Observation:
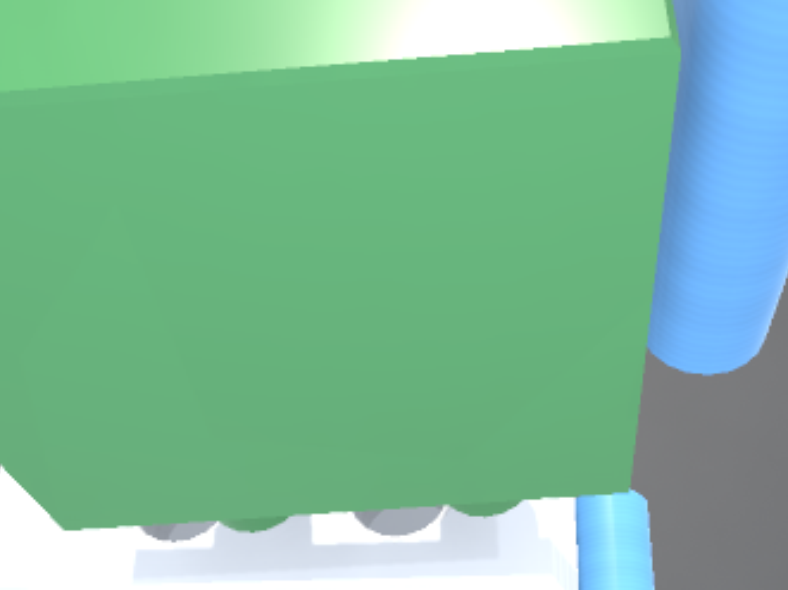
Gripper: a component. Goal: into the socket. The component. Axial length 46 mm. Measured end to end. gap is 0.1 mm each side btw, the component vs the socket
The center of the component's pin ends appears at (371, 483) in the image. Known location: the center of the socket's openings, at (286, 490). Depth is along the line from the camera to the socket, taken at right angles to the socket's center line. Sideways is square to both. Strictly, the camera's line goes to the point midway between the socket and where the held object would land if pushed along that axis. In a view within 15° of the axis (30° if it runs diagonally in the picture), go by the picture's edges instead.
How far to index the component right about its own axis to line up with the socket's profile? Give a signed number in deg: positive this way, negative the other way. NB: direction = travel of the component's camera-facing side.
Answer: -2

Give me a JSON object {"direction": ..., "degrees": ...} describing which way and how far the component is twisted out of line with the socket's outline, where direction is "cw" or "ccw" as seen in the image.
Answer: {"direction": "ccw", "degrees": 2}

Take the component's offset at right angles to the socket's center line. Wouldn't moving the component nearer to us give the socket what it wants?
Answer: No

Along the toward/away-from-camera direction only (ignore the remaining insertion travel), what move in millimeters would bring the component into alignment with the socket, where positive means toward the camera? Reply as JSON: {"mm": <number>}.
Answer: {"mm": -4}

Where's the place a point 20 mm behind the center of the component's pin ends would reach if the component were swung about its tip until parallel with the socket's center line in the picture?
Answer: (327, 329)

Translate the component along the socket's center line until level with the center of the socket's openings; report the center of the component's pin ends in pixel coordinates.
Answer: (375, 497)

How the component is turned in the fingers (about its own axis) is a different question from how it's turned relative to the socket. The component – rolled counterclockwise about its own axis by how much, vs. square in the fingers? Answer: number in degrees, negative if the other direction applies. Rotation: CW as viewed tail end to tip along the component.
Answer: 2

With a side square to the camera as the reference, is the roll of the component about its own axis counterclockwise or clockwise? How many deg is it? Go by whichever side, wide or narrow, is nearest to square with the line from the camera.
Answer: clockwise, 17 degrees

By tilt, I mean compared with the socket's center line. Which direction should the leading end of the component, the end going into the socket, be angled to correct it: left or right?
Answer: left

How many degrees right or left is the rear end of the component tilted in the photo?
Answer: 2° left.

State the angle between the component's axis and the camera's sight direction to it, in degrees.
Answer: 31 degrees

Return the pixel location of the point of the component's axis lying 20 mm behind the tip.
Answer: (318, 331)

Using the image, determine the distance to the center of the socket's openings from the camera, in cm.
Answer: 9.0 cm
